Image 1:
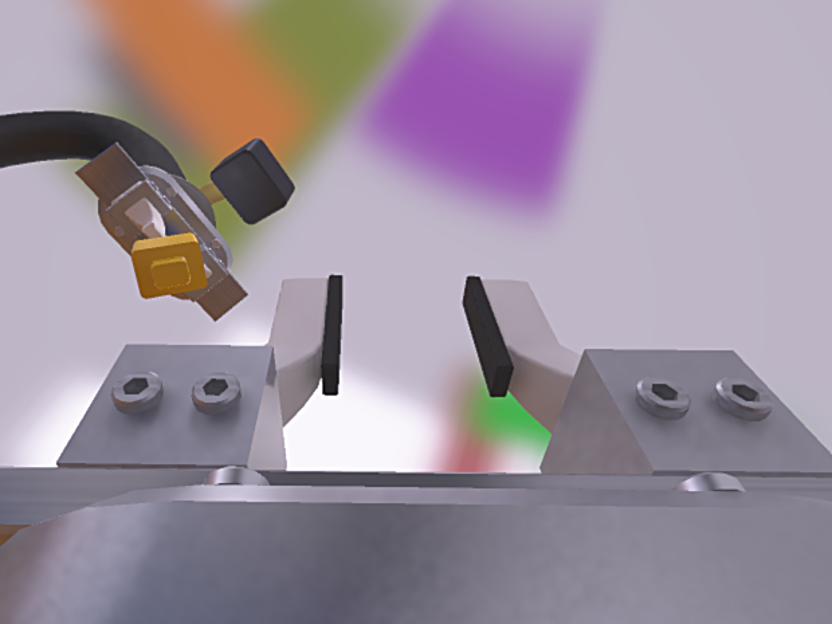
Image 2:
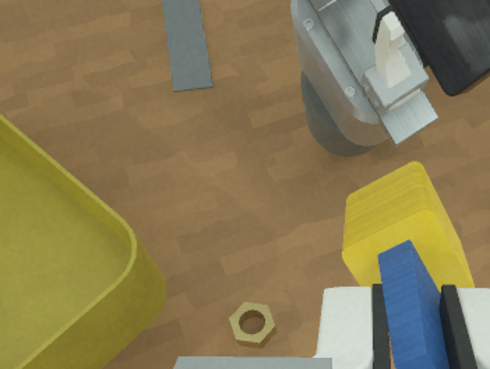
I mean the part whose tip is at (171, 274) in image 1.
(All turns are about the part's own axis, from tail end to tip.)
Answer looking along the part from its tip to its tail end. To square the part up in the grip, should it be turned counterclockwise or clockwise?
counterclockwise
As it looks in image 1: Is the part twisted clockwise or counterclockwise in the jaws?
clockwise
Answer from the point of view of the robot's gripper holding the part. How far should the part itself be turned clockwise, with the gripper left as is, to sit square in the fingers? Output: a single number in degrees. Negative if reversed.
+29.5
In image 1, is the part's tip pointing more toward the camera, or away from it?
toward
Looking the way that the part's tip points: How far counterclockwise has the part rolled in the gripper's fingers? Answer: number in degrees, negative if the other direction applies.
+29.5
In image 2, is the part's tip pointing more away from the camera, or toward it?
away
